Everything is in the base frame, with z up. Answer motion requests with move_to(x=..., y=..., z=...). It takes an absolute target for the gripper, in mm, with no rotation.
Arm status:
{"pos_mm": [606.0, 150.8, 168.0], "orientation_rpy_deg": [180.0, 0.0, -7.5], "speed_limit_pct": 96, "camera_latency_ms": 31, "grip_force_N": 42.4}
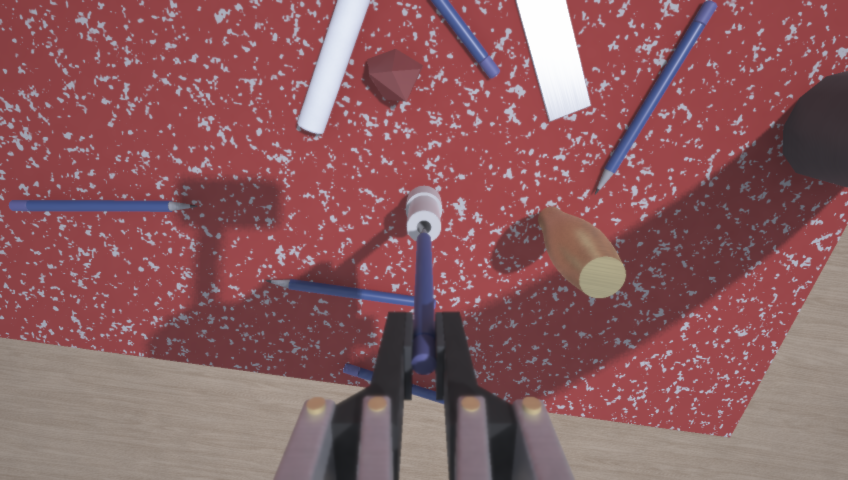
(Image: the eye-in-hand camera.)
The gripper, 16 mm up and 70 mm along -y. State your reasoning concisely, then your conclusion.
Now at [606.0, 150.8, 168.0]
Move by [0.0, -70.0, 16.0]
x: 606.0 + 0.0 = 606.0
y: 150.8 - 70.0 = 80.8
z: 168.0 + 16.0 = 184.0
=> move_to(x=606.0, y=80.8, z=184.0)
